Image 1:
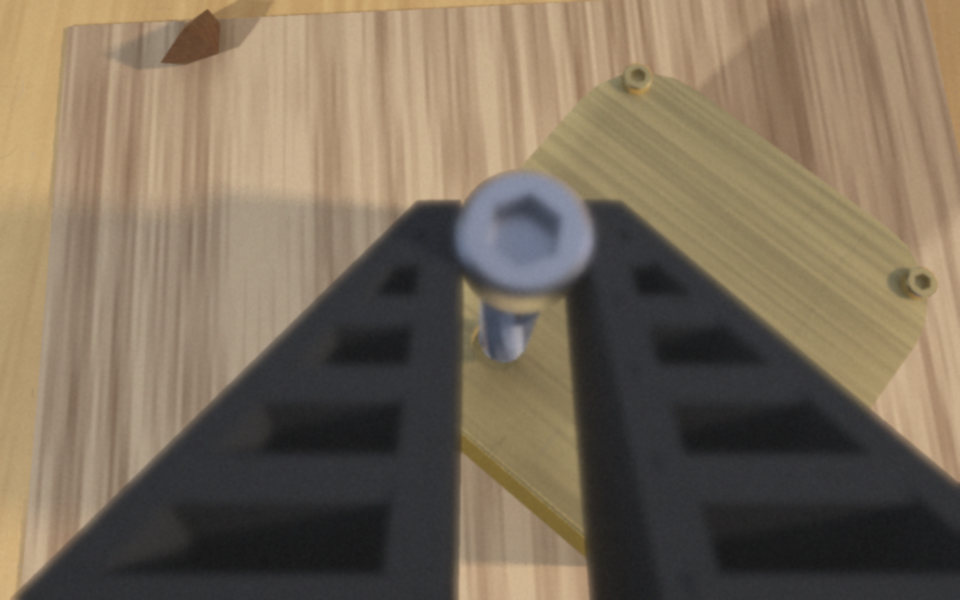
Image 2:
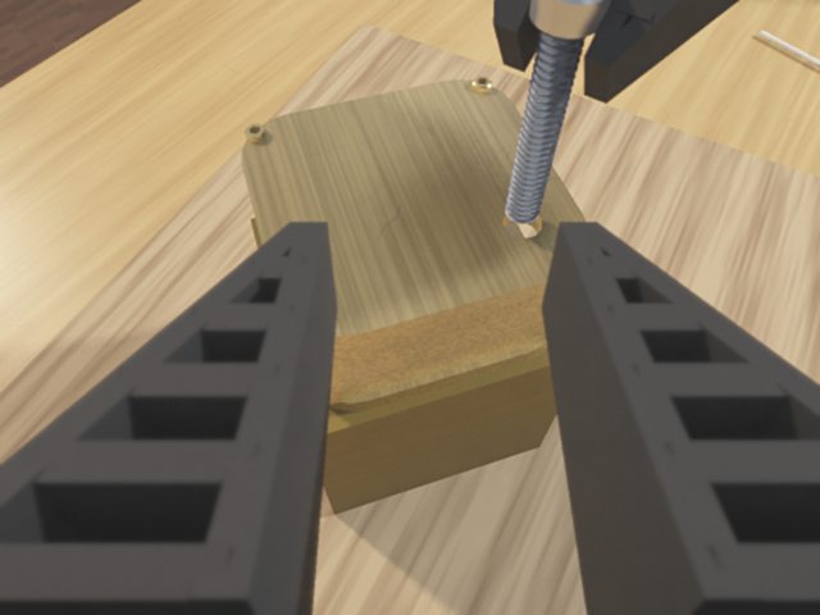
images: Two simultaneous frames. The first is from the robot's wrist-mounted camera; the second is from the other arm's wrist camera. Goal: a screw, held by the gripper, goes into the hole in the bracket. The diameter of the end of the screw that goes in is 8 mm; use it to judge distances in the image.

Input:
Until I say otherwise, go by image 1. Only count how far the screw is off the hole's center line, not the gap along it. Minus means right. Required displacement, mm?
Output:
0.6 mm
